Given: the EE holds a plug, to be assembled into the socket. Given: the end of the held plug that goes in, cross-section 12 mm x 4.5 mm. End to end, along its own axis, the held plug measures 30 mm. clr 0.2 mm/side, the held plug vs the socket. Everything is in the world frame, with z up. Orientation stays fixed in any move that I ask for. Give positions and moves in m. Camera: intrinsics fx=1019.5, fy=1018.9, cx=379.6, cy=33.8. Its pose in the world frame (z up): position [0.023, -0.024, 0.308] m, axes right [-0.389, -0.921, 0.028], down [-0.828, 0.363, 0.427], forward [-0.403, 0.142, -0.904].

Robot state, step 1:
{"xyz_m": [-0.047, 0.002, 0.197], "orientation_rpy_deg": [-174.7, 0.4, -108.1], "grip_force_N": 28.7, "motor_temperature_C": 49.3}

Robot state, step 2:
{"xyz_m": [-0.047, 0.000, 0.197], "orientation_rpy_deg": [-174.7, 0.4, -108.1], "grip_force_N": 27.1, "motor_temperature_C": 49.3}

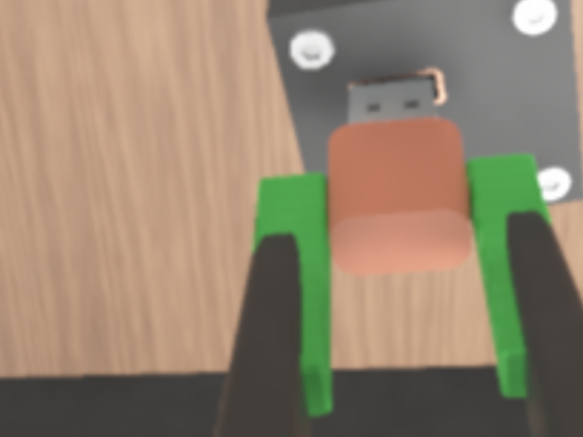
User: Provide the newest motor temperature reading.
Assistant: 49.3 C
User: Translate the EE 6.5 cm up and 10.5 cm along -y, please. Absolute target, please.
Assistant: [-0.047, -0.105, 0.262]
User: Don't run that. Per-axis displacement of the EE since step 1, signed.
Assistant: [0.000, -0.002, 0.000]
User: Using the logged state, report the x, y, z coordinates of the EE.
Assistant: [-0.047, 0.000, 0.197]
